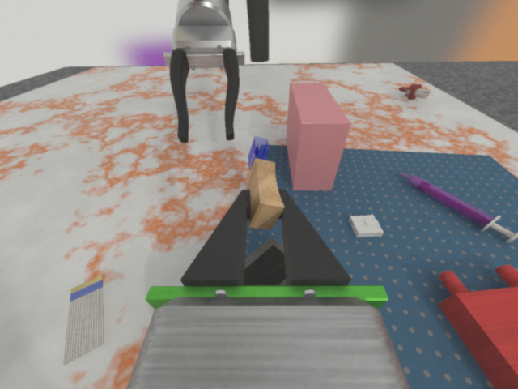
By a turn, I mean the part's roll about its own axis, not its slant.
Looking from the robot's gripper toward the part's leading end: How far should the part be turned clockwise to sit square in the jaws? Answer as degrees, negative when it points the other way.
-19
